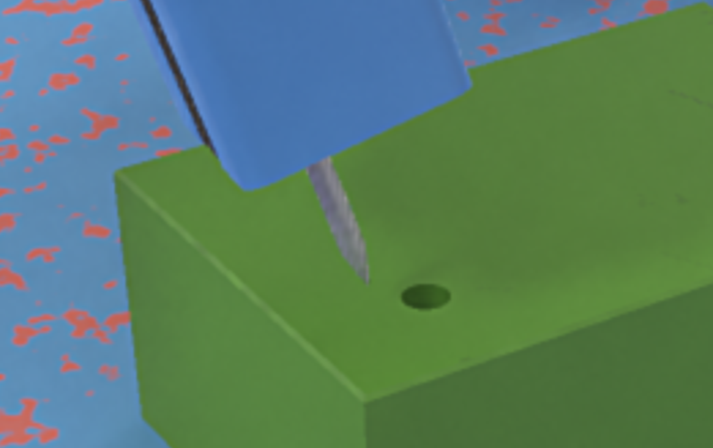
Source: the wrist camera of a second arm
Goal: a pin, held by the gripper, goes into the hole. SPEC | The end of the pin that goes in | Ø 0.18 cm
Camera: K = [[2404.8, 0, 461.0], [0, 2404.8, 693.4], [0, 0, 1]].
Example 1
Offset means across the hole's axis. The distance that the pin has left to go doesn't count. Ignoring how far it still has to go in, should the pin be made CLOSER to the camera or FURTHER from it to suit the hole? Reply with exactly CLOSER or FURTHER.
FURTHER

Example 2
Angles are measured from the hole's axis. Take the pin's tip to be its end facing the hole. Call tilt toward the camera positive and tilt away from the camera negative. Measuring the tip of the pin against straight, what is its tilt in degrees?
+9°

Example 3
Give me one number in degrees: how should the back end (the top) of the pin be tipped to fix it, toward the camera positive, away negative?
+9°

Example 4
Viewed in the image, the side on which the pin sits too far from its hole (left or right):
Left

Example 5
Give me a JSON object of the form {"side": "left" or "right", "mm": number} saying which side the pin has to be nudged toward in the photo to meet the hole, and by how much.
{"side": "right", "mm": 4.0}
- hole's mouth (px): [425, 296]
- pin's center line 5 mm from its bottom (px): [341, 219]
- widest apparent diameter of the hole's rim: 50 px
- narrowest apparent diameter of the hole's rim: 26 px
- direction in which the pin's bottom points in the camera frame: [0.35, 0.80, 0.48]
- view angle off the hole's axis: 60°
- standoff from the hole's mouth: 2.0 mm
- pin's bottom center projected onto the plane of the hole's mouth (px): [369, 309]
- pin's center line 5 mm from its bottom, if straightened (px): [365, 219]
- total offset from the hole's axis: 4.3 mm
